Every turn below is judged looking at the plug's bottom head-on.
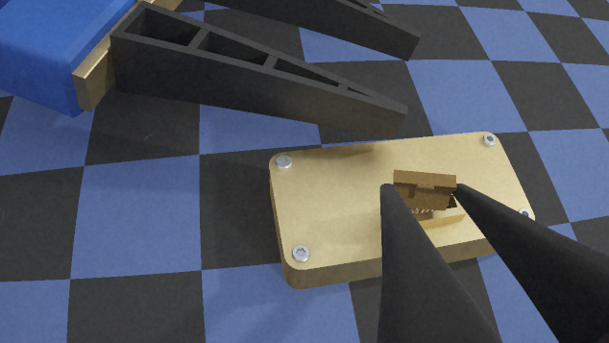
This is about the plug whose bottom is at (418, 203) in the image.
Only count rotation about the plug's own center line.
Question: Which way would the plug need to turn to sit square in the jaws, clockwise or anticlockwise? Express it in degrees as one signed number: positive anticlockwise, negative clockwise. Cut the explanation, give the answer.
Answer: -6
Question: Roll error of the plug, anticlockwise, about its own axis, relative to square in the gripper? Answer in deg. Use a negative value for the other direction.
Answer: 6
